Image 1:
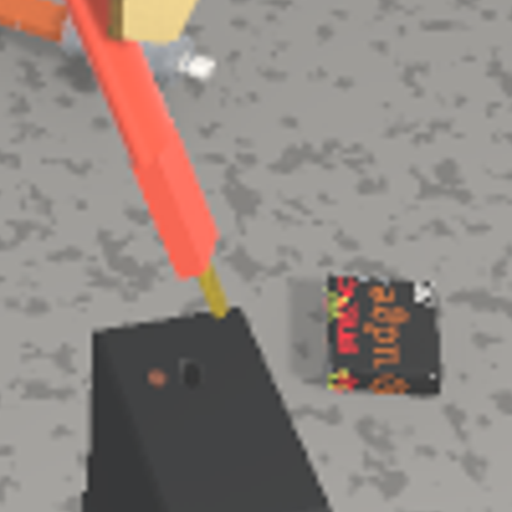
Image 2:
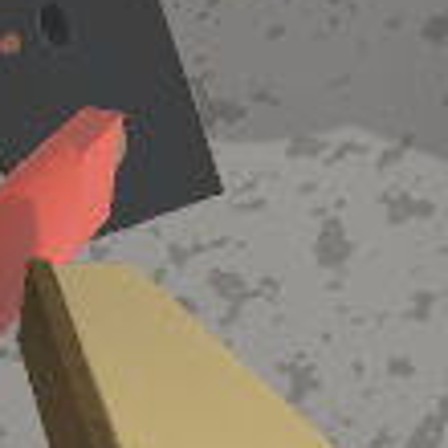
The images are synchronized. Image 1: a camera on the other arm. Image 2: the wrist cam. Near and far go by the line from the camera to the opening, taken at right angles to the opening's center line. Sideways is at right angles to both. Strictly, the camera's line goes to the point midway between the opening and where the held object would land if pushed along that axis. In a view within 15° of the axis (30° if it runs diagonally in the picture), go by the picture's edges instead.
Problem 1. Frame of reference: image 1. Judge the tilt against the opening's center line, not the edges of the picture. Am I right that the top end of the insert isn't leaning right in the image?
Yes
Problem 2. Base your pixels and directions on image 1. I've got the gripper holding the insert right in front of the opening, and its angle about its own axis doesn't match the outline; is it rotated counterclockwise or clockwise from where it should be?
It's rotated 25° clockwise from where it should be.
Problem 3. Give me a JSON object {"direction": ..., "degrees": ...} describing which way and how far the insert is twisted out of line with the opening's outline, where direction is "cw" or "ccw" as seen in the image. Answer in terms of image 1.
{"direction": "cw", "degrees": 25}
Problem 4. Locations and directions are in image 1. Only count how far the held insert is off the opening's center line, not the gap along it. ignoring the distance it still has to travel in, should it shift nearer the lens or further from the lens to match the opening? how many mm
further from the lens, 4 mm
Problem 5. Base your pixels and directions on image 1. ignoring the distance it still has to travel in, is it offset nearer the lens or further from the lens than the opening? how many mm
nearer the lens, 4 mm
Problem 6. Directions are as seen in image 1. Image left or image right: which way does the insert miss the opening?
Image right
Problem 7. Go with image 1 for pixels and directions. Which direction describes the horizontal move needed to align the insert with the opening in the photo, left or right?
Left
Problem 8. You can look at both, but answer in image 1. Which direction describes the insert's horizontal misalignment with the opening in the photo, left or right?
Right
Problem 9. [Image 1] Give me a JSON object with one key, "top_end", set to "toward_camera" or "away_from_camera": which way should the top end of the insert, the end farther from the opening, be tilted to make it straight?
{"top_end": "toward_camera"}
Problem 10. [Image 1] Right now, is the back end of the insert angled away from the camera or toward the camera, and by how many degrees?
Away from the camera, 15 degrees
